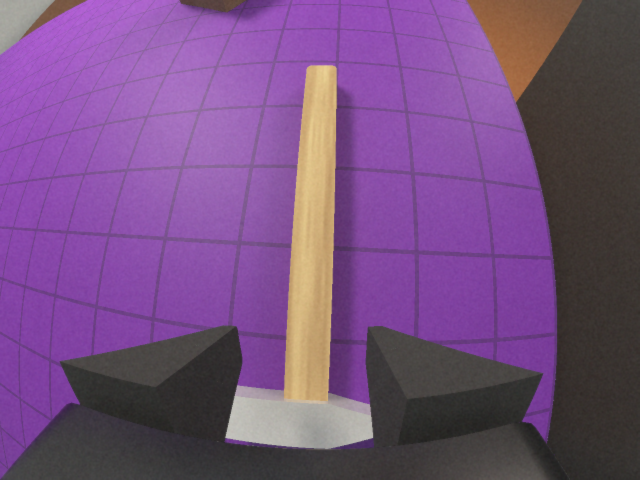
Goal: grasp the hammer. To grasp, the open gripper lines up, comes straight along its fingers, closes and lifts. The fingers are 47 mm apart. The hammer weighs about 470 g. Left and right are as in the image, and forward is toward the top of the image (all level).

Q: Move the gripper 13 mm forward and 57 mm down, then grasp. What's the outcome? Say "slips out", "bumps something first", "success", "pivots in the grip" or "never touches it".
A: success

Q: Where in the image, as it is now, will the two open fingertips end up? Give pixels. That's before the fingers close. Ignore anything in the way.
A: [269, 315] and [353, 315]

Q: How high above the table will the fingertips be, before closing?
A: 10 mm
